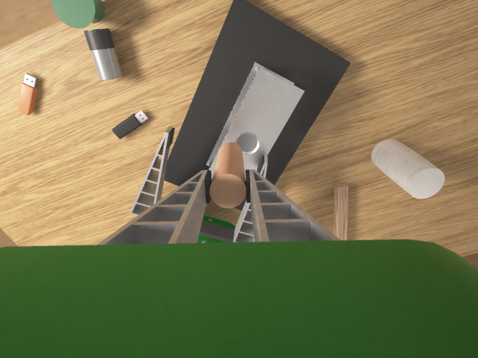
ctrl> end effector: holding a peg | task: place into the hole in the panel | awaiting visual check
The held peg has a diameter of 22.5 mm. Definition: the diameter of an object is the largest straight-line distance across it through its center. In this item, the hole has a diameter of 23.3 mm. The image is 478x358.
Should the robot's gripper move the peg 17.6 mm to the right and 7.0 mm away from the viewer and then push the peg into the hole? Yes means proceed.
No. Swing the peg's tail end 9.9° away from the viewer, pivoting on its leading end. Then make that move, and guide it straight in.
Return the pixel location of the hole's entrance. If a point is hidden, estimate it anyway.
(247, 143)
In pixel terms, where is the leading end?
(231, 153)
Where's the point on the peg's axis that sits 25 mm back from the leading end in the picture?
(230, 160)
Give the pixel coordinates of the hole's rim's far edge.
(248, 153)
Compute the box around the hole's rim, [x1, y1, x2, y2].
[236, 133, 257, 153]
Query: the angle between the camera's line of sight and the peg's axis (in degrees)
12.9°
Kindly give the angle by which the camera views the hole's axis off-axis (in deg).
20.9°
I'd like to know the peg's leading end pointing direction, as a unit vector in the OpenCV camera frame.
[-0.01, -0.31, 0.95]
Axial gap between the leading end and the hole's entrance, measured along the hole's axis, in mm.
Can't tell exactly from this far: probably 25 to 57 mm. A closer look would help.
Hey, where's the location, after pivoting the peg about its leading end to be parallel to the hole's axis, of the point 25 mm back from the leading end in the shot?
(231, 164)
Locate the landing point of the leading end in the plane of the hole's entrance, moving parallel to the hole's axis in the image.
(230, 139)
